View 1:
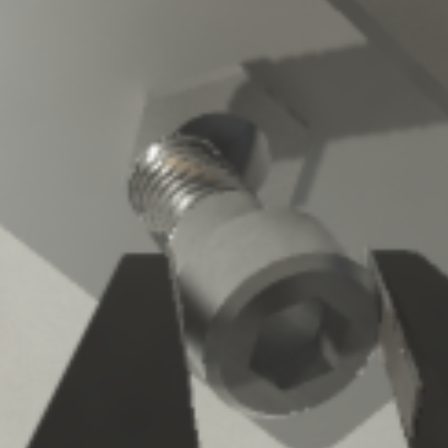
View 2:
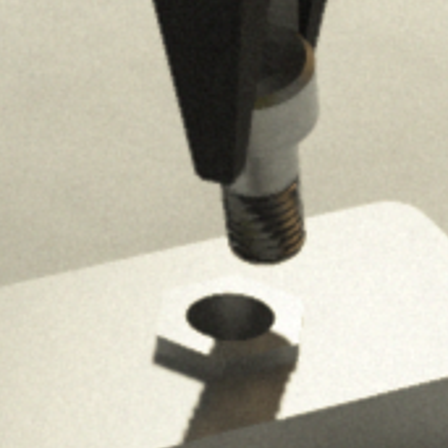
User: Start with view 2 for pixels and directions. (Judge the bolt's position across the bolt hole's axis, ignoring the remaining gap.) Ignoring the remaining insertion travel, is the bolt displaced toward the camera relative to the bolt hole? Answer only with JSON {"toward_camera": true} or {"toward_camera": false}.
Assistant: {"toward_camera": false}
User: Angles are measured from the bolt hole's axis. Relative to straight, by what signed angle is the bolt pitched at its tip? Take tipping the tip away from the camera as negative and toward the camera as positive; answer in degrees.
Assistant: -14°
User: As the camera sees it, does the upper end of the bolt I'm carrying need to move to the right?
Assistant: Yes
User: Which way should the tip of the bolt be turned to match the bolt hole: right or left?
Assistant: Left
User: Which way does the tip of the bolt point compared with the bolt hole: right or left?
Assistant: Right
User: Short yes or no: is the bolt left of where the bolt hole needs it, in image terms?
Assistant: No
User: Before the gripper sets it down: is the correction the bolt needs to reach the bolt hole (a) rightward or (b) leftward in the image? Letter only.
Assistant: b
